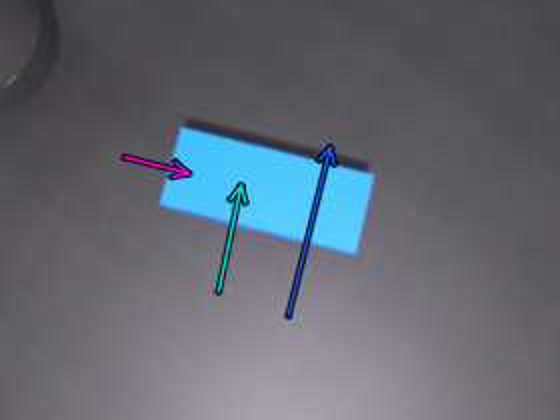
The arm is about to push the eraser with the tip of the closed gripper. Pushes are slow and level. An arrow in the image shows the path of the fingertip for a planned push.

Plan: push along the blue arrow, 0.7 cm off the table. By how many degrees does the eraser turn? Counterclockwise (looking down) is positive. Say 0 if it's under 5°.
52
